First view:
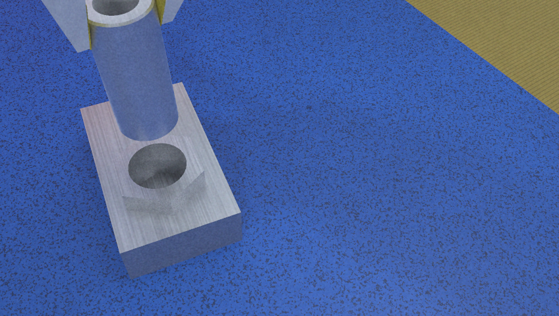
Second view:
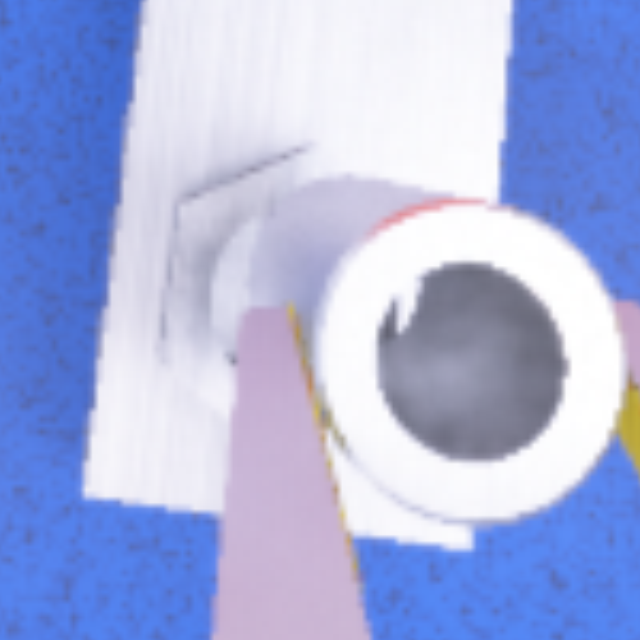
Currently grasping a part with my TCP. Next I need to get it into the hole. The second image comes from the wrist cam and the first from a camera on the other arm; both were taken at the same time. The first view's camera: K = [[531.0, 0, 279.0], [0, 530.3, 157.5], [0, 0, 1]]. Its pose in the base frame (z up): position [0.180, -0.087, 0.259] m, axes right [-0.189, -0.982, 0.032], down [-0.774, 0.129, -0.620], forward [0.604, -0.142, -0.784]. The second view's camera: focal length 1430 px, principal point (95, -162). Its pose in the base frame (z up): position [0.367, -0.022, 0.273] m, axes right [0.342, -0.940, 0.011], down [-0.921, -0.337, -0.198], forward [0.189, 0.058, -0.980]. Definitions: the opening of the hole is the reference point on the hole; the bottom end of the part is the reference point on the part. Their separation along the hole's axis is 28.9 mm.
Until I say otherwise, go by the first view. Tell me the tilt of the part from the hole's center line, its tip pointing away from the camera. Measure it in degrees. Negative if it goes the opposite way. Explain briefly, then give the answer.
Tip at (148, 118)
50 mm back along its center line: (125, 35)
If it were straight, that would be at (128, 34)
The difference has a component of 0.6 px towards the camera
At about 1.56 px/mm, that's 0.6 / 1.56 = 0.4 mm
Its back end leans asin(0.4 / 50) = 0° that way
So: 0
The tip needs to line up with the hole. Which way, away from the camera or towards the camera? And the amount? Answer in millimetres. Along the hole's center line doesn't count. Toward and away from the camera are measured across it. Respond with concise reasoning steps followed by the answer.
Tip at (148, 118), hole at (157, 165)
Gap along the axis ≈ 28.9 mm
Pushed straight in, it lands at (157, 155)
Its miss has a component of 9.5 px away from the camera
Scale that way ≈ 1.5 px/mm
Offset = 9.5 / 1.5 = 6.3 mm
So: Towards, 6.3 mm
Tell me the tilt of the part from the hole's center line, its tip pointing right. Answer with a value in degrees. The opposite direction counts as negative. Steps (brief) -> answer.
Tip at (148, 118)
50 mm back along its center line: (125, 35)
If it were straight, that would be at (128, 34)
The difference has a component of 3.0 px left
At about 2.54 px/mm, that's 3.0 / 2.54 = 1.2 mm
Its back end leans asin(1.2 / 50) = 1° that way, so its tip points right
So: +1
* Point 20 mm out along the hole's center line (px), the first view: (151, 140)
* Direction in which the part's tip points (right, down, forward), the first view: [-0.01, 0.61, 0.79]
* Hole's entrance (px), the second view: (305, 302)
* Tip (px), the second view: (353, 282)
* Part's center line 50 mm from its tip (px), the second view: (432, 334)
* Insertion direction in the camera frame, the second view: [-0.01, 0.20, 0.98]
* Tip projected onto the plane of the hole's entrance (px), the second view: (318, 262)
